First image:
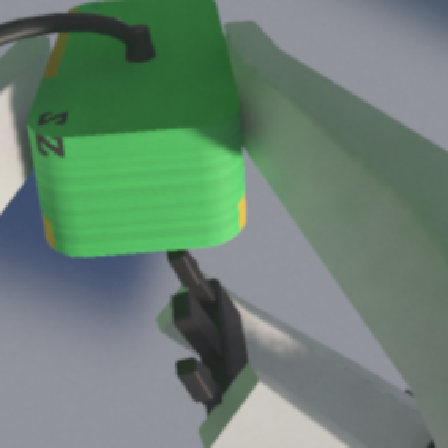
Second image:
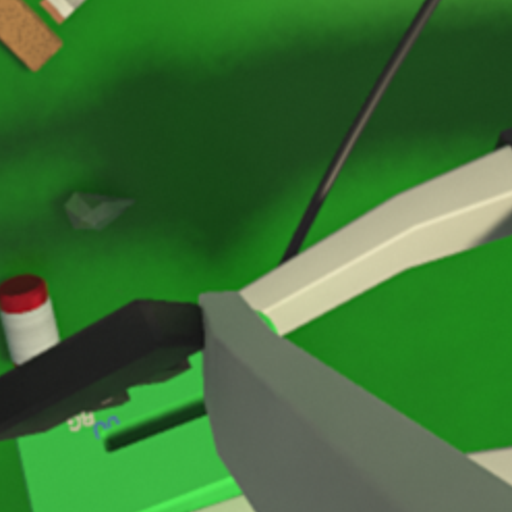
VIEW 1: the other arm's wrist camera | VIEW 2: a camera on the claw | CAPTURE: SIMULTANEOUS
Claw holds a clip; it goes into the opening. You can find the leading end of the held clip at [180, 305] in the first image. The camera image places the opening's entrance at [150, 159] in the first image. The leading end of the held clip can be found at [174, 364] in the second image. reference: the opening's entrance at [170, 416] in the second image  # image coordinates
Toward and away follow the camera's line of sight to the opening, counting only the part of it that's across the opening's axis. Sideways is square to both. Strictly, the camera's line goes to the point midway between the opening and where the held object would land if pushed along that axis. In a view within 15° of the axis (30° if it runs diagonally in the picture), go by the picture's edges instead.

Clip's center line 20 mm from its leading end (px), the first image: [209, 343]
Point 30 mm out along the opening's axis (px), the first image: [161, 272]
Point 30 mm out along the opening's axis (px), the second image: [138, 366]
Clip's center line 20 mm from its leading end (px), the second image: [126, 368]
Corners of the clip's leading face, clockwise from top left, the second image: [109, 385], [233, 319], [244, 341], [118, 407]
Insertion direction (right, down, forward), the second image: [0.24, 0.51, 0.83]
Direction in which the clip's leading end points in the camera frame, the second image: [0.43, 0.12, 0.90]
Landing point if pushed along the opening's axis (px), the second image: [205, 421]
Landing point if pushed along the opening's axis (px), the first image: [168, 176]

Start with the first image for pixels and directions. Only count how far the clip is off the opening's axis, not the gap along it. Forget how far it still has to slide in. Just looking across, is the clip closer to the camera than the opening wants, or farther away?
closer

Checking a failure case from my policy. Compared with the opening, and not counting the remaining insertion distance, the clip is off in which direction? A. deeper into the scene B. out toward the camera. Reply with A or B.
B

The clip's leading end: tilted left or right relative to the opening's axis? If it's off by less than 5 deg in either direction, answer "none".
Left

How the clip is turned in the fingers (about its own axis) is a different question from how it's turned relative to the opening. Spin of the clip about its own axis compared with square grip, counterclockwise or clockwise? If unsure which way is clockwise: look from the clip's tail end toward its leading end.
Counterclockwise

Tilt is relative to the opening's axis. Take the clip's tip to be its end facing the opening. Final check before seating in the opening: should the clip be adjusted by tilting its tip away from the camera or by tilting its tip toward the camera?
It should be adjusted by tilting its tip 19° away from the camera.

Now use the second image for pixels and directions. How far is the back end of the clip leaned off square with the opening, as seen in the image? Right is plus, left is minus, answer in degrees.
-22°

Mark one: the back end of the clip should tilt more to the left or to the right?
right

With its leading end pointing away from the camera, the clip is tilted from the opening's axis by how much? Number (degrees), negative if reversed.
14

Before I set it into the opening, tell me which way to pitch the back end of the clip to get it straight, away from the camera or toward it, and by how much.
Away from the camera by 14°
